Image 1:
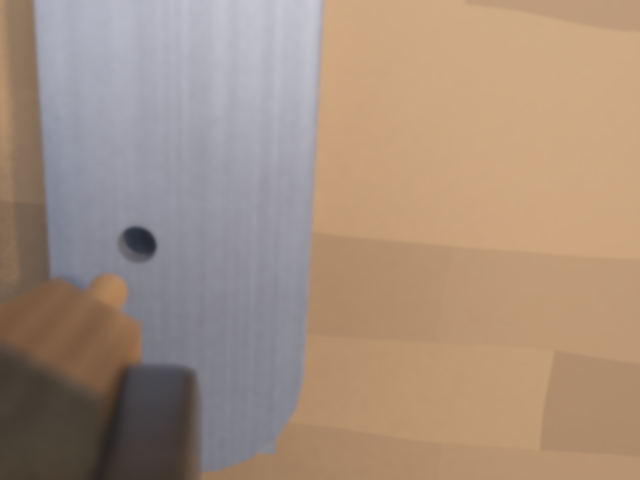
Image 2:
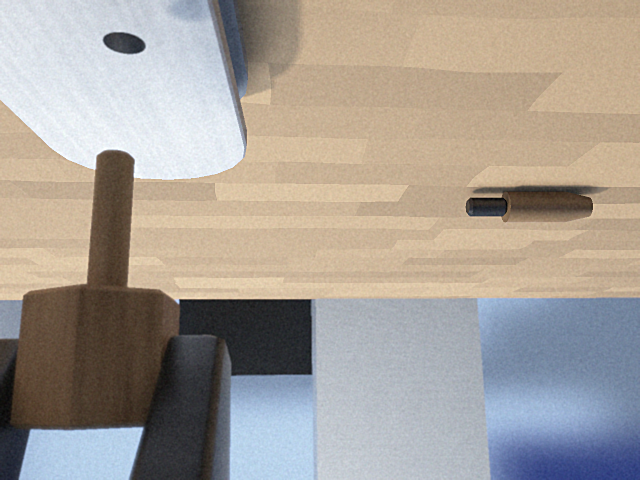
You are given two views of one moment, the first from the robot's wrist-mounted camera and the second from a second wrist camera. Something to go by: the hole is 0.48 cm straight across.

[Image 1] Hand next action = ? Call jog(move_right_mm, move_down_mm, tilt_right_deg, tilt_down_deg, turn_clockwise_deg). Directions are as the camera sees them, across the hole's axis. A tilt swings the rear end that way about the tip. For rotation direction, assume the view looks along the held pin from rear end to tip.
jog(0.0, -0.3, 0, 0, 0)
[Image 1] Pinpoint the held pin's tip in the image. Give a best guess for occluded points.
[109, 289]
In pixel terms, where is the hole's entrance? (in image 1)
[137, 244]
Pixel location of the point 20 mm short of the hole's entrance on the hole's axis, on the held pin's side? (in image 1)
[93, 311]
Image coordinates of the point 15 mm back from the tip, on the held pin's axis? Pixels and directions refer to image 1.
[66, 354]
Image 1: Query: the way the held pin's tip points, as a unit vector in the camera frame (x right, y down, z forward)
[0.00, -0.32, 0.95]
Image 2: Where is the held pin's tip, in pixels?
[116, 154]
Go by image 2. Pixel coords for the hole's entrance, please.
[124, 43]
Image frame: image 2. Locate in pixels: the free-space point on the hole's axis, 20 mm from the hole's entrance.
[113, 209]
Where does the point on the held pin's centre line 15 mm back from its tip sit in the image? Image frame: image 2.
[107, 289]
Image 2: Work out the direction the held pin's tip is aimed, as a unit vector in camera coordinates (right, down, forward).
[-0.02, -0.97, 0.23]
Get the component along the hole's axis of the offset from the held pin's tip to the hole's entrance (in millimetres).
13.8 mm
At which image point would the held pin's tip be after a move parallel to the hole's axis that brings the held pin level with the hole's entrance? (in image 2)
[123, 42]
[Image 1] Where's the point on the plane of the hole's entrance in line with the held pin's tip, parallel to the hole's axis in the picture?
[137, 246]
